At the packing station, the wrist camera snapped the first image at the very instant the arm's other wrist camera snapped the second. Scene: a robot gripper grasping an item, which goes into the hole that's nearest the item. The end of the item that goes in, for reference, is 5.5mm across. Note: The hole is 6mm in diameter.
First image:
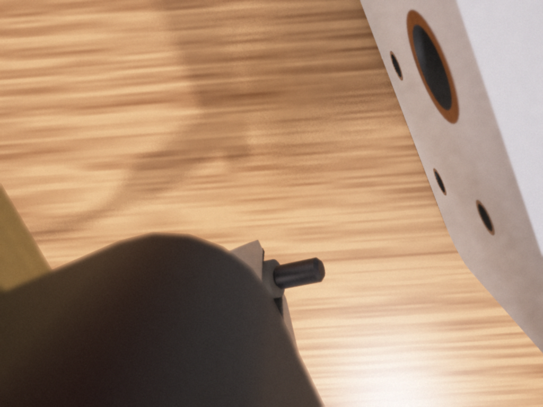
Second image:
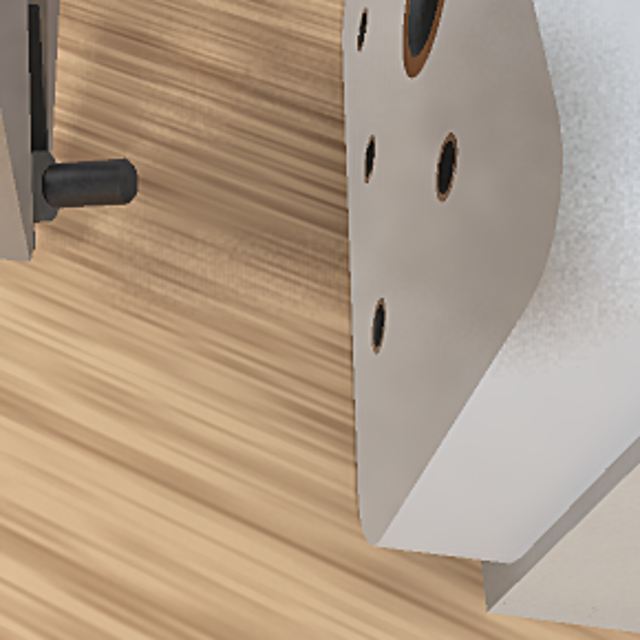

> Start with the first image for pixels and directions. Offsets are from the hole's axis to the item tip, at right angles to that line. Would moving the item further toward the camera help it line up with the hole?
Yes
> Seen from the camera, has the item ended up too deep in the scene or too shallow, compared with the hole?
Too deep
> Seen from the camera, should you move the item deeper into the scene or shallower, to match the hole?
Shallower
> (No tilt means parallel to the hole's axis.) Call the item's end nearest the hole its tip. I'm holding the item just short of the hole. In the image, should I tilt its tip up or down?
Up
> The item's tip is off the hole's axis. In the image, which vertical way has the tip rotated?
Down
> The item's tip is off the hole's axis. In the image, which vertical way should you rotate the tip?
Up
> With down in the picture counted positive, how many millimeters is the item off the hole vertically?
-2.7 mm
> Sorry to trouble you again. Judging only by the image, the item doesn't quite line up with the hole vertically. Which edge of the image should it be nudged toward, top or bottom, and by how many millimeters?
Bottom, 2.7 mm
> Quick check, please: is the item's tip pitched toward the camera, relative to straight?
Yes
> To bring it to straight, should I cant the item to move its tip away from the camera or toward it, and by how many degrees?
Tip away from the camera, 15°
